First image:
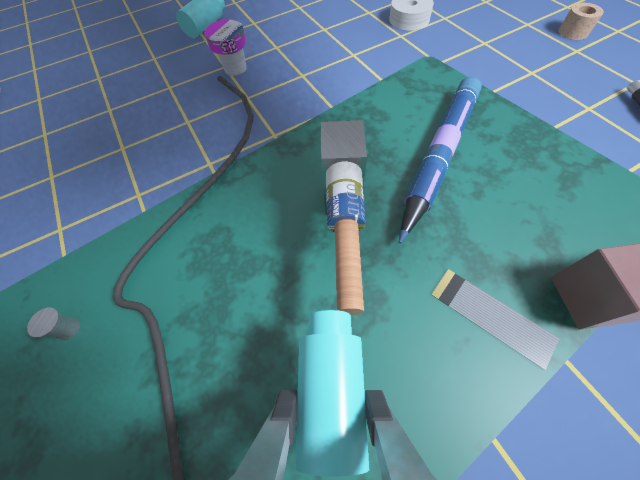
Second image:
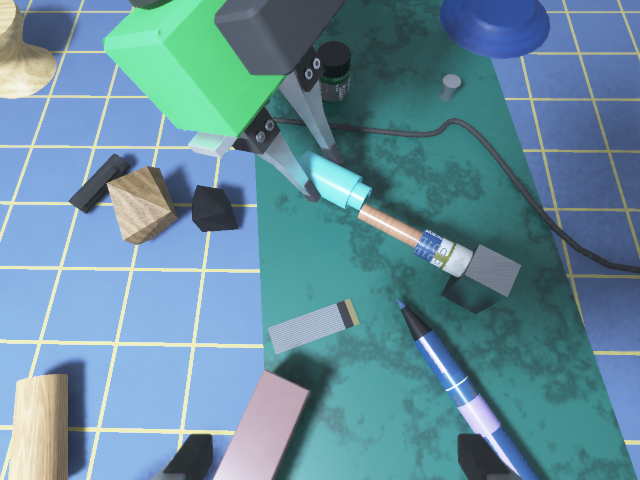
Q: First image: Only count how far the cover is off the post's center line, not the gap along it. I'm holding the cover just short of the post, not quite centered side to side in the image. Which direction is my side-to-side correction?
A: Rightward.

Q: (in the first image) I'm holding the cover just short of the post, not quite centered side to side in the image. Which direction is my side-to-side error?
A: Leftward.

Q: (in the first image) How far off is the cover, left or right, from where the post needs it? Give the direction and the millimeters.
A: 8 mm left
